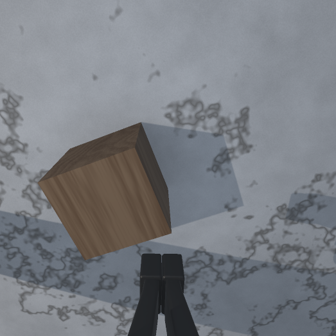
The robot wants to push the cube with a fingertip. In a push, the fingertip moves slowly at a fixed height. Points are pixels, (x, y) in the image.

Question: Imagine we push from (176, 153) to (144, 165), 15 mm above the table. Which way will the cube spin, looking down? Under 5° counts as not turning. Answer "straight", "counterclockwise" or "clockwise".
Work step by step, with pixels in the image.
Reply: In the image, it goes mostly left.
The center of mass is at (114, 186). Projected to the push's height, it's at (118, 176).
The push's line passes through the center of mass.
Pushing left, through the center of mass, slides it with almost no turn.
Answer: straight
